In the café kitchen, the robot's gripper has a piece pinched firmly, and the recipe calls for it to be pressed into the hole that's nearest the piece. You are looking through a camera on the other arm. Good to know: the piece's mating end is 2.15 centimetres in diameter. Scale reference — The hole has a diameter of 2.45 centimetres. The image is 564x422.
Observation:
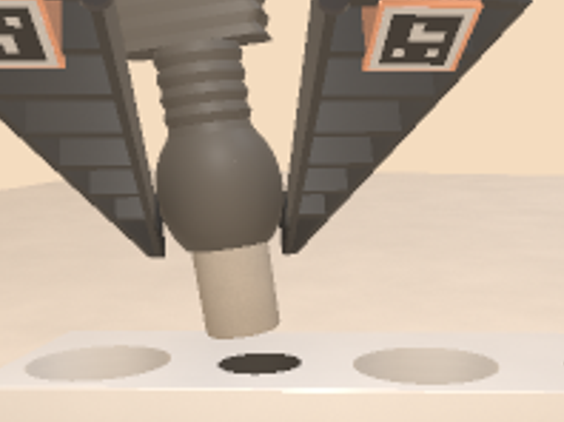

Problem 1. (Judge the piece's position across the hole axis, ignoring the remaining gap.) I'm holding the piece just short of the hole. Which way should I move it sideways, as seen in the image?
Right.

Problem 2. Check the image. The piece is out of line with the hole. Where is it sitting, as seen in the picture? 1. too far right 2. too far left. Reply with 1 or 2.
2

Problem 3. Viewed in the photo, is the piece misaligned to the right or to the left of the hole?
Left

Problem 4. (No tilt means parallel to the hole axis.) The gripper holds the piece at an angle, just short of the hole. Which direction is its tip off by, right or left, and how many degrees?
Right, 7 degrees
